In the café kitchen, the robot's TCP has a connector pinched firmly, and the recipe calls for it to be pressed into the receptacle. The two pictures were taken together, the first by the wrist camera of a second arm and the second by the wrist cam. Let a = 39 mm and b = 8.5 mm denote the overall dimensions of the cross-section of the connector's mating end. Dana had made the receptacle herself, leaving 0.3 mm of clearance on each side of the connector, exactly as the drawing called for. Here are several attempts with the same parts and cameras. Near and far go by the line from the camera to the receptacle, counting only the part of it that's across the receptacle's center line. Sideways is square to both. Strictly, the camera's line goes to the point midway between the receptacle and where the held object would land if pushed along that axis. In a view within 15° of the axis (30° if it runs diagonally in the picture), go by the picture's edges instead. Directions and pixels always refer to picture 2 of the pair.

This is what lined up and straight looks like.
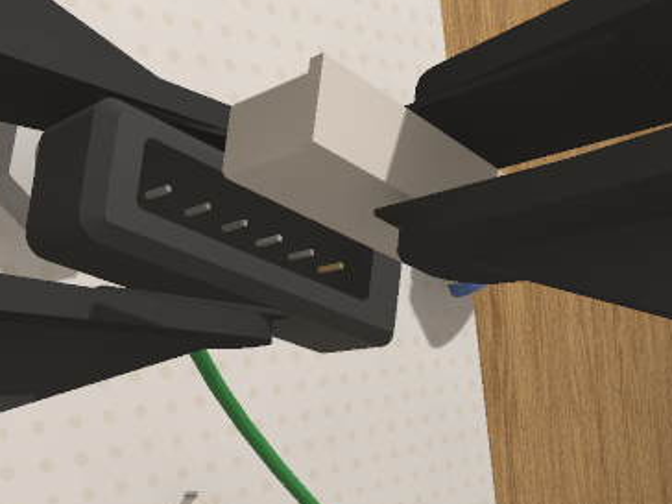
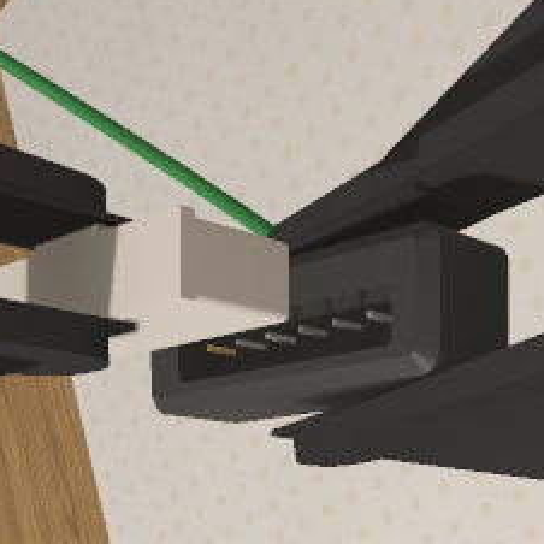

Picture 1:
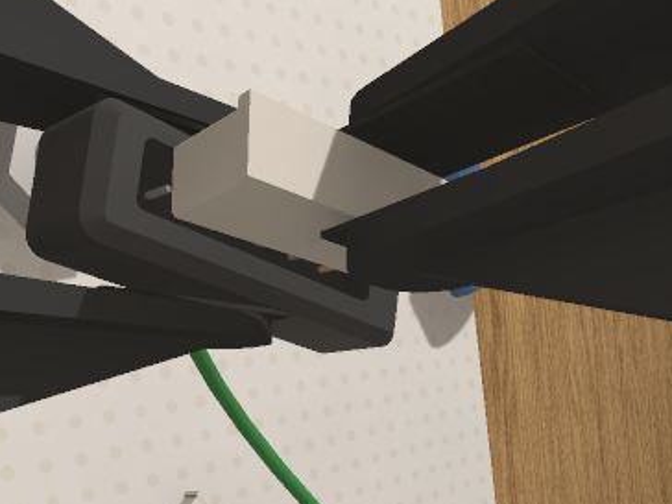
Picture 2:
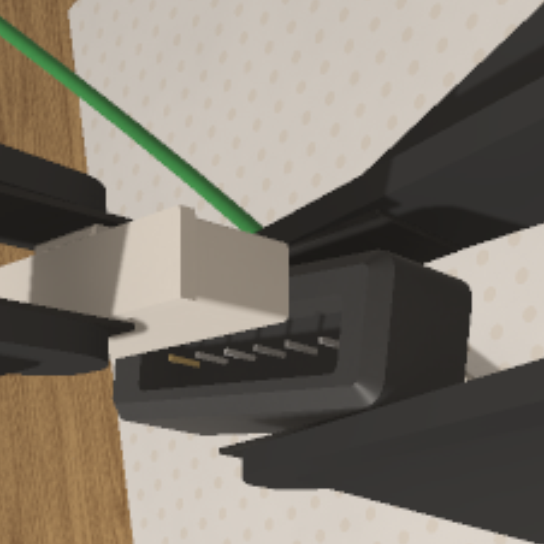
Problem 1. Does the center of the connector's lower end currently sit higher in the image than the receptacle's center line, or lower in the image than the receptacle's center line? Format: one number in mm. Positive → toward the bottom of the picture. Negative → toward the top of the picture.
-3

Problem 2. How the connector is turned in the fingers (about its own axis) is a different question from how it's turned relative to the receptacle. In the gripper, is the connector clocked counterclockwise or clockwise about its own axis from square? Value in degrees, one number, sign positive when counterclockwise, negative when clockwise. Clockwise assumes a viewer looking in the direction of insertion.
0

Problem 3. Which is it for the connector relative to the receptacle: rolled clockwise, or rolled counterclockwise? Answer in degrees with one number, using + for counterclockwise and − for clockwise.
4

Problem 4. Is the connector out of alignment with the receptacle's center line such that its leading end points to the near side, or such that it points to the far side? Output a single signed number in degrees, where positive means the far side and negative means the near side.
4

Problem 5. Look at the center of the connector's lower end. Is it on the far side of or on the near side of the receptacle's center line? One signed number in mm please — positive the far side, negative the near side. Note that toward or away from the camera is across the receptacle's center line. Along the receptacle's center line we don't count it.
-1

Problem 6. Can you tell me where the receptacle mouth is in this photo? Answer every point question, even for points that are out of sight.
(230, 347)

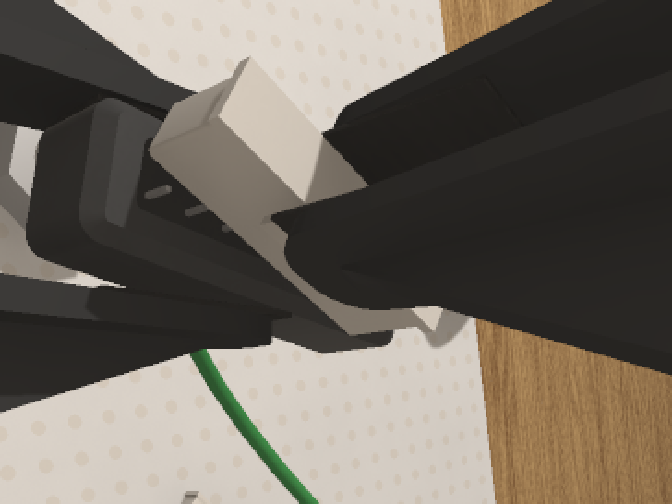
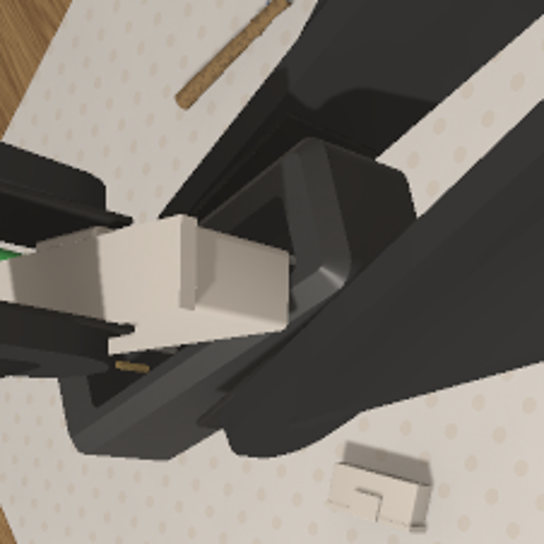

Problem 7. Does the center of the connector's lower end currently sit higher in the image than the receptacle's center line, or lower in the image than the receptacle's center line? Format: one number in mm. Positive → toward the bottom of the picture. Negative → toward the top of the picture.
0

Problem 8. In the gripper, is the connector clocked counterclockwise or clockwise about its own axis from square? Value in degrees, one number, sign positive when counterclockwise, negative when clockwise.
-3

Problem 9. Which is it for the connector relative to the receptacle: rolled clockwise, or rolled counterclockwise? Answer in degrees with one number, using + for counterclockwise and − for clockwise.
-20

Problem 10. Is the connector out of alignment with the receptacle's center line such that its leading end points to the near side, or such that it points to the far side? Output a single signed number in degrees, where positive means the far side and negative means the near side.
0

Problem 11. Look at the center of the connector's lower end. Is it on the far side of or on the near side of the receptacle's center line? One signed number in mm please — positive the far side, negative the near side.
0

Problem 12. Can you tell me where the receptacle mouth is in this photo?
(178, 311)

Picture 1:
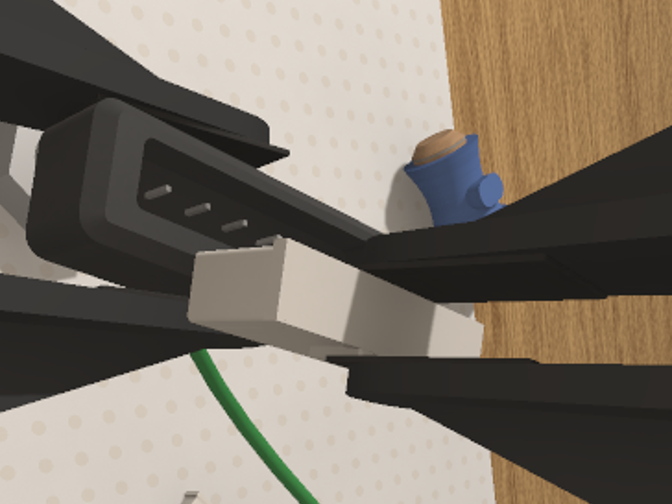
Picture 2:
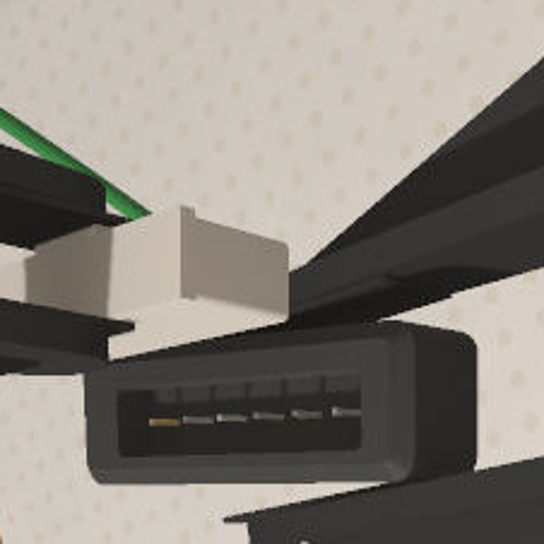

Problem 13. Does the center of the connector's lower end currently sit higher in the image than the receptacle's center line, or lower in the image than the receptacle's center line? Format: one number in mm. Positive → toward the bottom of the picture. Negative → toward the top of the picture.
-12

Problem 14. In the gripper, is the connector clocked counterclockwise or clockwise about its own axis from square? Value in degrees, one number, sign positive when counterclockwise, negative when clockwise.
0

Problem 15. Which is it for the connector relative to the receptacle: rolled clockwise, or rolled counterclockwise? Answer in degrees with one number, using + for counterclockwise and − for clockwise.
3

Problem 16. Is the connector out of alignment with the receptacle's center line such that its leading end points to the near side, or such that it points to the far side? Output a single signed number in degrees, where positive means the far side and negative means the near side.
-7

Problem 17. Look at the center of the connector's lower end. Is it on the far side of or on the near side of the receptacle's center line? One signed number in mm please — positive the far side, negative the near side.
6

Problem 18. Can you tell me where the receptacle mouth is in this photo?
(229, 416)

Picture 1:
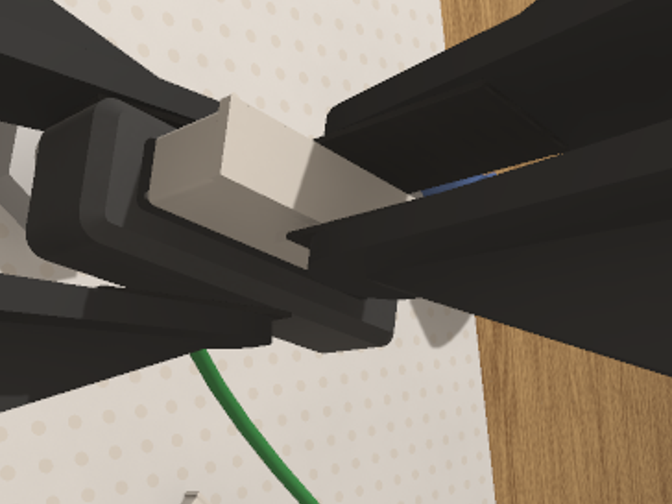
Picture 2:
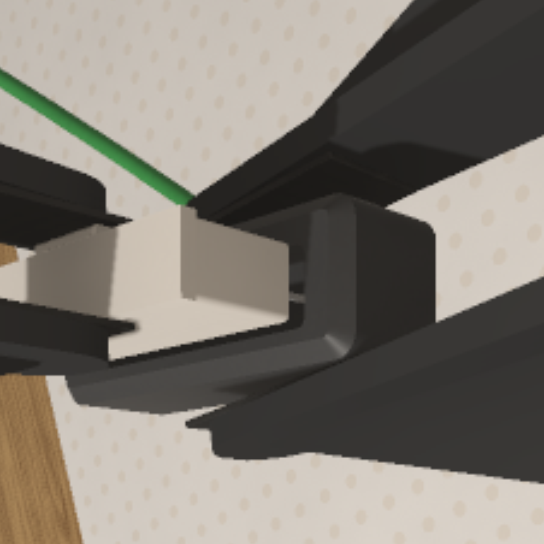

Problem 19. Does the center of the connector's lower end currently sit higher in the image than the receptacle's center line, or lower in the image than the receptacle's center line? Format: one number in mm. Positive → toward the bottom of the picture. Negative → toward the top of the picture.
0

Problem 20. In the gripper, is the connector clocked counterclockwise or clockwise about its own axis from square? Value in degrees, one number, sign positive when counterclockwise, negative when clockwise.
0

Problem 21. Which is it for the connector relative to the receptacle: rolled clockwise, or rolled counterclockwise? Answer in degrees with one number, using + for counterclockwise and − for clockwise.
0

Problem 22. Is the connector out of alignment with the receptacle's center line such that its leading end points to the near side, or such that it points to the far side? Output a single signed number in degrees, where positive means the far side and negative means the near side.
0

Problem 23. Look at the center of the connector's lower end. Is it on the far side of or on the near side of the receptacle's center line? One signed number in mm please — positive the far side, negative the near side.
0

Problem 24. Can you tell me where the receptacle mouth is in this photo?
(187, 313)
